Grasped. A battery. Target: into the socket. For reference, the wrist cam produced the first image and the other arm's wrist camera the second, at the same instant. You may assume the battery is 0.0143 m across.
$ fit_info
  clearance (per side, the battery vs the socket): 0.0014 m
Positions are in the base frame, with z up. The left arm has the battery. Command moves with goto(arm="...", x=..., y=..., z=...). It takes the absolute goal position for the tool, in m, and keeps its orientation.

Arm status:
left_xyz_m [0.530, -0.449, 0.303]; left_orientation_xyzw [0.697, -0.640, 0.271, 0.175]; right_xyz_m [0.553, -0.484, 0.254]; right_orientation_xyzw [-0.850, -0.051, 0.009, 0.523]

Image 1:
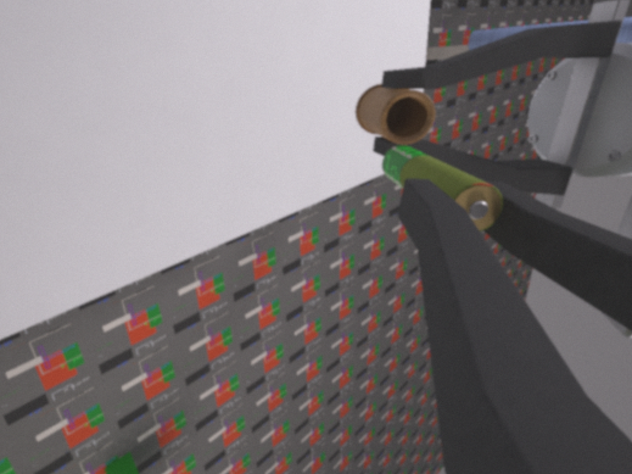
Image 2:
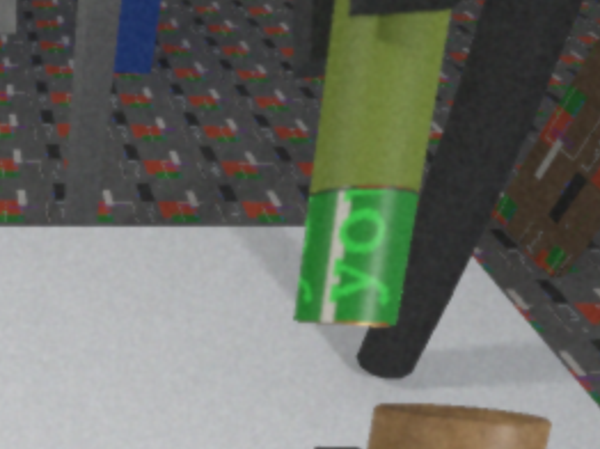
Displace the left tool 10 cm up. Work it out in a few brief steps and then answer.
Now at [0.530, -0.449, 0.303]
Move by [0.000, 0.000, 0.100]
x: 0.530 + 0.000 = 0.530
y: -0.449 + 0.000 = -0.449
z: 0.303 + 0.100 = 0.403
Answer: goto(arm="left", x=0.530, y=-0.449, z=0.403)
